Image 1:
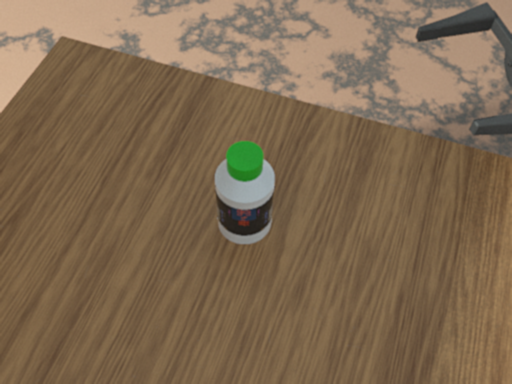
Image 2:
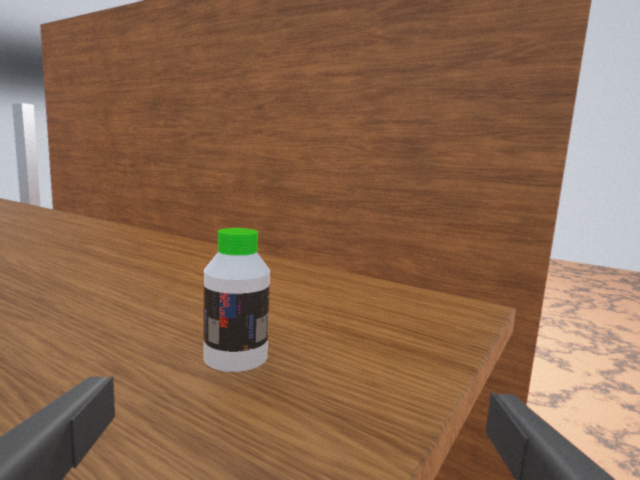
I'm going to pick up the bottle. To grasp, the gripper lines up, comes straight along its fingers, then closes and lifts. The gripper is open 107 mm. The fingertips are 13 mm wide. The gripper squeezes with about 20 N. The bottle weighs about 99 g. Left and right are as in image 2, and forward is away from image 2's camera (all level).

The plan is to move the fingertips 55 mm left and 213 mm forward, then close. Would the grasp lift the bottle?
Yes.

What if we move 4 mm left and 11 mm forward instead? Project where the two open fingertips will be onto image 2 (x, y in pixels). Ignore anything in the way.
[117, 376] and [462, 391]

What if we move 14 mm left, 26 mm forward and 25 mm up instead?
[107, 283] and [426, 298]
